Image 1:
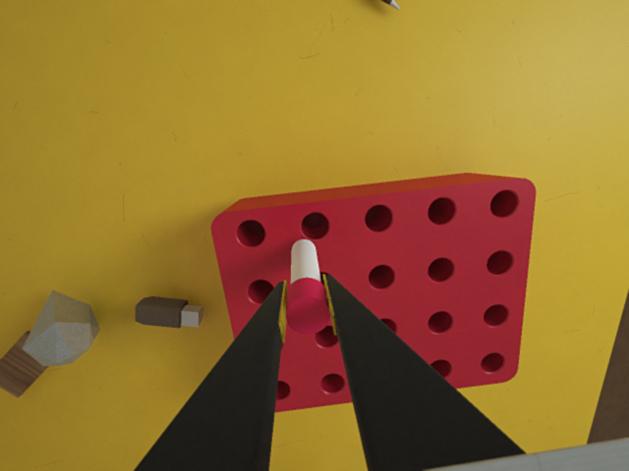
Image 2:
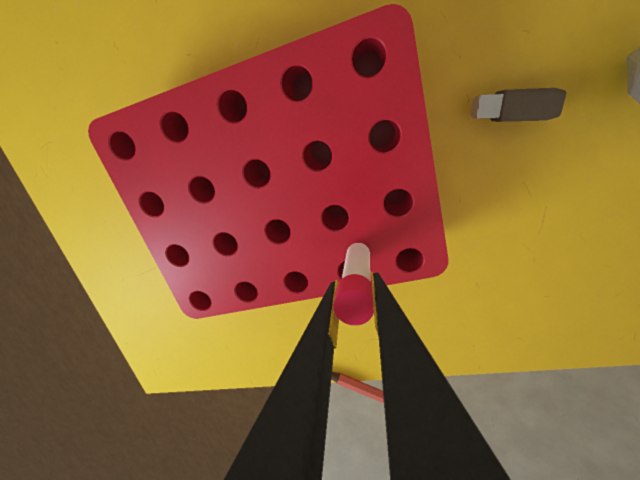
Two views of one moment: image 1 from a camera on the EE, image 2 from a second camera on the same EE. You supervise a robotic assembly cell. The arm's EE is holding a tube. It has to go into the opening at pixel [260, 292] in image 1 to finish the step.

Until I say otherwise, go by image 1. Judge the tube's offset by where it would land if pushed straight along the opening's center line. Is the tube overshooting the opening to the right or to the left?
right

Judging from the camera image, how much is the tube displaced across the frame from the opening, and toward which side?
21 mm toward the right

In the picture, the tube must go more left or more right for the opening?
More left

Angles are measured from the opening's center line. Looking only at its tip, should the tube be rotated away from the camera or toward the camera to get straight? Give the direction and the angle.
Away from the camera, 4°

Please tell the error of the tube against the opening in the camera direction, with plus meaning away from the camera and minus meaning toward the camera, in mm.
-31 mm
